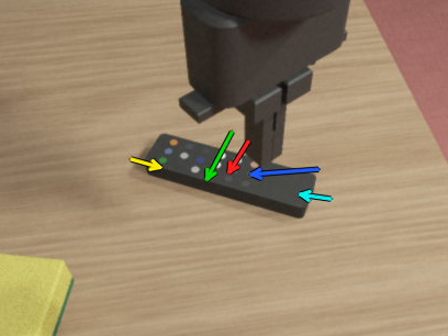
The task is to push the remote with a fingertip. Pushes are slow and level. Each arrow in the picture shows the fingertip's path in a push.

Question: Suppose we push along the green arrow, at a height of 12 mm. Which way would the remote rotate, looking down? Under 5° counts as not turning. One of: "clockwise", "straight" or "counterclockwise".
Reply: counterclockwise
